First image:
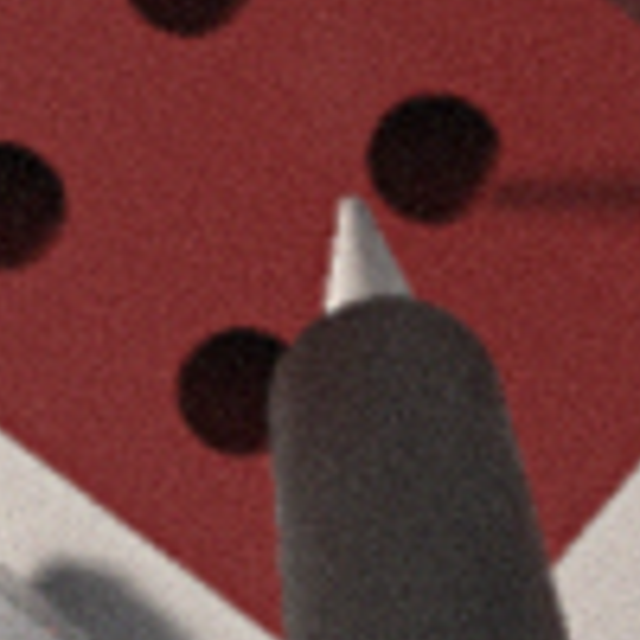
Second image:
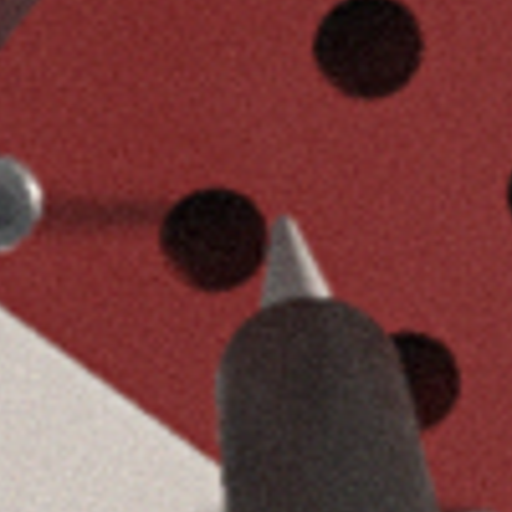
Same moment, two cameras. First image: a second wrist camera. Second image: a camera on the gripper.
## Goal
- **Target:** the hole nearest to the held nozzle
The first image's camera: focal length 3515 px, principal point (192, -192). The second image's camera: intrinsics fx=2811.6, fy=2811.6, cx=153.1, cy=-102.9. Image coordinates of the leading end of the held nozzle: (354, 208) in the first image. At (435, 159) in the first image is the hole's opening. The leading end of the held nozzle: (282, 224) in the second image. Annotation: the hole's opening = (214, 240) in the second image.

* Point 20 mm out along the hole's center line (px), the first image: (445, 272)
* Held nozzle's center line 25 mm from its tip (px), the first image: (379, 364)
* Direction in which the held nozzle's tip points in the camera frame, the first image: [0.00, -0.16, 0.99]
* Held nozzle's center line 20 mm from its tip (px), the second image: (298, 322)
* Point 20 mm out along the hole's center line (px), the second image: (237, 337)
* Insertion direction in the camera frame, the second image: [-0.04, -0.16, 0.99]
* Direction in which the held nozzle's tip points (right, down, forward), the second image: [0.00, -0.16, 0.99]
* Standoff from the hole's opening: 3.0 mm
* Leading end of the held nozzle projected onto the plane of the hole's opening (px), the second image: (278, 212)
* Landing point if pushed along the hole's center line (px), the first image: (354, 192)
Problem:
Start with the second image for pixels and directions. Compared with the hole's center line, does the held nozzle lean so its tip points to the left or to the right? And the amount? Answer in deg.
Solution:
2 degrees right
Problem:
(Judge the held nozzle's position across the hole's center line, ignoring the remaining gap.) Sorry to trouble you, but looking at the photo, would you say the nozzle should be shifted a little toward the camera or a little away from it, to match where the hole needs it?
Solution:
away
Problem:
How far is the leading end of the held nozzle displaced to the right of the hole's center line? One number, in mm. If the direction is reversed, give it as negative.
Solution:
4.5
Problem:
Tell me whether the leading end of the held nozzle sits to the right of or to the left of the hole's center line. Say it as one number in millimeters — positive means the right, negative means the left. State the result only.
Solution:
4.5
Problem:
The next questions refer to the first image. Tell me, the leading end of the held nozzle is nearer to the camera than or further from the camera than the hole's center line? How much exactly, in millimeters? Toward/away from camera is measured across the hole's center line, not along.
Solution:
1.6 mm further
